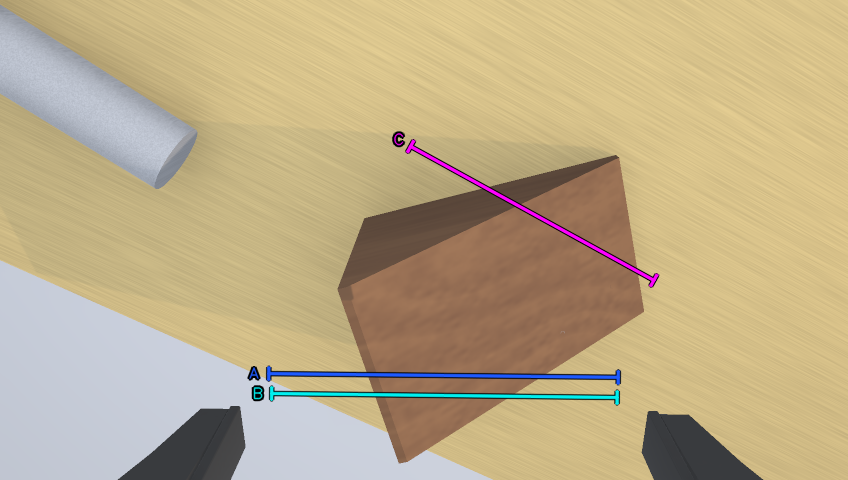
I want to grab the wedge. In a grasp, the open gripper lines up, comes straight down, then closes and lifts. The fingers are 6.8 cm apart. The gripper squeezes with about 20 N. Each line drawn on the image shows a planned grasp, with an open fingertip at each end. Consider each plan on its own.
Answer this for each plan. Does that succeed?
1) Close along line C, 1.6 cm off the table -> No.
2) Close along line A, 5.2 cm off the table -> No.
